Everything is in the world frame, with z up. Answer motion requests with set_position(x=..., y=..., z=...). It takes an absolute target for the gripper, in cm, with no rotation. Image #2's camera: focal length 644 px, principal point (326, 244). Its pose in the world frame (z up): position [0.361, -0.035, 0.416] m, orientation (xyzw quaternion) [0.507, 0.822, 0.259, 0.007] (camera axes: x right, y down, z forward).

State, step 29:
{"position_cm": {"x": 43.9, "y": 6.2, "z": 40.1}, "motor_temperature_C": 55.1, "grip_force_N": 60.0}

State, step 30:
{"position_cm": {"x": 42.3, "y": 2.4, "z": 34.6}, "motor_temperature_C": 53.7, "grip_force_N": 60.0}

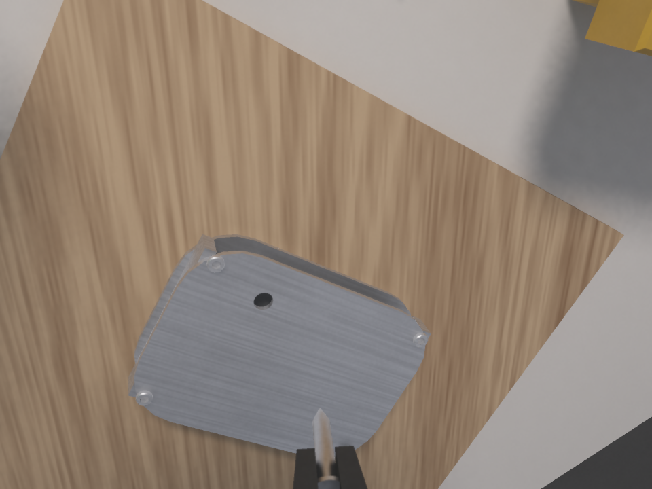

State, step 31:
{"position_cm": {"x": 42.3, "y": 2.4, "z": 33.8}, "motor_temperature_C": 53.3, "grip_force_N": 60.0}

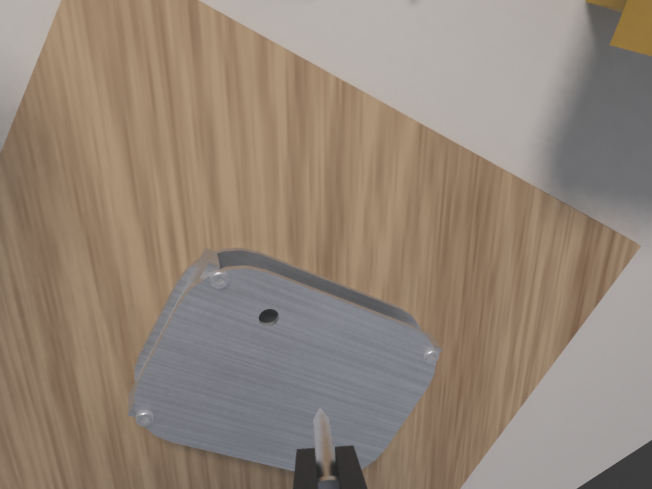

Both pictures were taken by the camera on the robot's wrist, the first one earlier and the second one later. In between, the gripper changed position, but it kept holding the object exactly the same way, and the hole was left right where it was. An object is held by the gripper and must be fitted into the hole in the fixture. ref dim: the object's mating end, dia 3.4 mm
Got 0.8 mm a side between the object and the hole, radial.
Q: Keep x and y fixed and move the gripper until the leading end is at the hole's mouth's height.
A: set_position(x=42.3, y=2.4, z=30.4)
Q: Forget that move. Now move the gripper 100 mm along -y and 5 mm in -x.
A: set_position(x=41.8, y=-7.6, z=33.8)
